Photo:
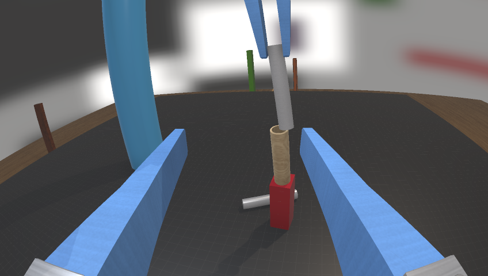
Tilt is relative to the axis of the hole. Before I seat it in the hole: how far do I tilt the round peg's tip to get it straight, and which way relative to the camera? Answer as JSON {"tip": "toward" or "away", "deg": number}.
{"tip": "away", "deg": 10}

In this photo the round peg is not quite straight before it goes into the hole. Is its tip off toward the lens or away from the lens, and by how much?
Toward the lens, 10°

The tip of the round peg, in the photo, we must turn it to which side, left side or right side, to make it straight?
left

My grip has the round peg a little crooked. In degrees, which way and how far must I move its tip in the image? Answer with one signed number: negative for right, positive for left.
3°

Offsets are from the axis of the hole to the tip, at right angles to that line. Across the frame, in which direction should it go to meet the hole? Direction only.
left
